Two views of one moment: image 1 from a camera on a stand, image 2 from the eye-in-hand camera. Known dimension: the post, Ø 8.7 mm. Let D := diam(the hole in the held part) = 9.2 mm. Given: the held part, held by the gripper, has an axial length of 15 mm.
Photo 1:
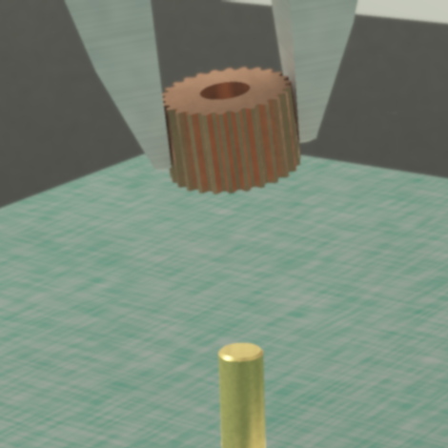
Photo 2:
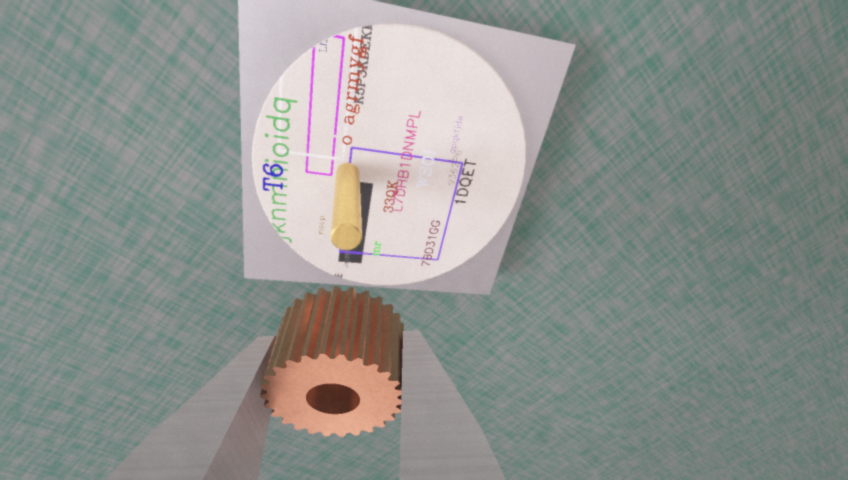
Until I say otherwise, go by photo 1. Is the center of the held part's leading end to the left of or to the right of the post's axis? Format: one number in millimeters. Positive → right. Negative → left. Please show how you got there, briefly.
Leading end at (235, 167), post at (240, 350)
Gap along the axis ≈ 36.3 mm
Pushed straight on, it lands at (240, 350)
Its miss has a component of 0.1 px right
Scale that way ≈ 5.23 px/mm
Offset = 0.1 / 5.23 = 0.0 mm
Answer: 0.0

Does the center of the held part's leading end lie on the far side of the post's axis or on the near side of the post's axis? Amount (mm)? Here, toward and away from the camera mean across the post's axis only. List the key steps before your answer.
Photo 1: leading end at (235, 167), post at (240, 350)
Photo 2: leading end at (344, 330), post at (346, 238)
Let g be the gap along the axis, d the offset away from photo 1's camera, and s the offset to the right in photo 1
s ≈ 0.0 mm
In photo 1 it looks 33.7 mm out along the axis: 0.93 g + 0.37 d = 33.7
In photo 2 it looks 18.6 mm out along the axis: 0.51 g - 0.86 d + 0.03 s = 18.6
Solving: g = 36.3 mm, d = -0.1 mm
Answer: 0.1 mm to the near side

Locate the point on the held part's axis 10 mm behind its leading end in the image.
(228, 117)

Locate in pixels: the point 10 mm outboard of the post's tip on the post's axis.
(239, 301)

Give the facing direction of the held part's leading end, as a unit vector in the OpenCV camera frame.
[0.14, 0.90, 0.42]

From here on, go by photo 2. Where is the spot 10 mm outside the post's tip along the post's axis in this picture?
(345, 258)

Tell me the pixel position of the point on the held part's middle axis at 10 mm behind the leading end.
(337, 373)

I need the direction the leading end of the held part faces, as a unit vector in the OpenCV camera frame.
[-0.02, -0.59, 0.81]

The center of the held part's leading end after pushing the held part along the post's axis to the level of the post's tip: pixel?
(346, 238)
